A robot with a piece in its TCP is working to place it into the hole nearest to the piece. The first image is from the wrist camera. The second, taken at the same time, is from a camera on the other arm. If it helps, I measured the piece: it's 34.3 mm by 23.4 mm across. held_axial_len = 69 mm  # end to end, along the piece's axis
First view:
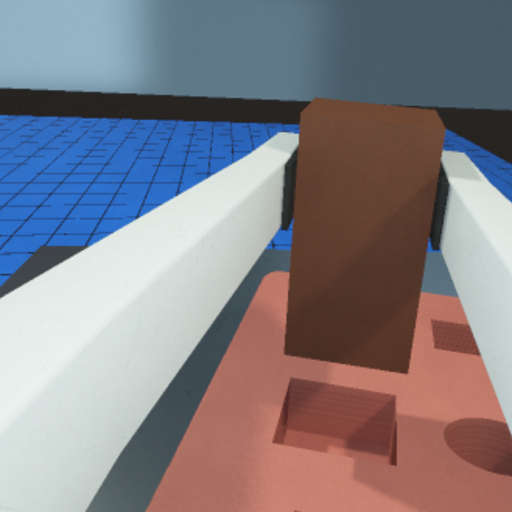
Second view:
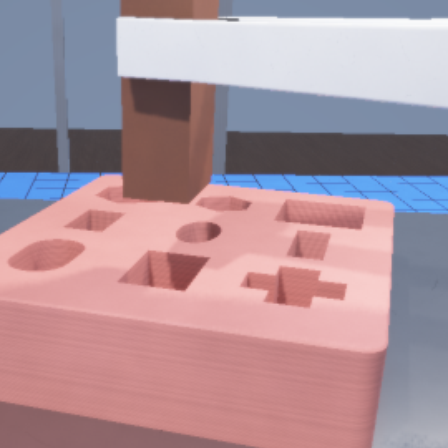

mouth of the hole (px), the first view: (338, 417)
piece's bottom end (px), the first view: (348, 336)
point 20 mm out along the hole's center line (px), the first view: (344, 364)
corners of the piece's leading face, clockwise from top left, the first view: (299, 304), (404, 320), (407, 374), (283, 354)
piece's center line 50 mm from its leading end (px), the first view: (366, 179)
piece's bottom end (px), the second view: (169, 189)
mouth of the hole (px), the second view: (165, 269)
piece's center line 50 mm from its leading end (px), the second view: (171, 42)
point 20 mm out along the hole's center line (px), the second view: (166, 218)
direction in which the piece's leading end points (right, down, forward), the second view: [-0.03, 0.92, 0.40]
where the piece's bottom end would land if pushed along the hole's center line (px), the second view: (168, 269)
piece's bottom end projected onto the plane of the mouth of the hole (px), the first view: (339, 419)
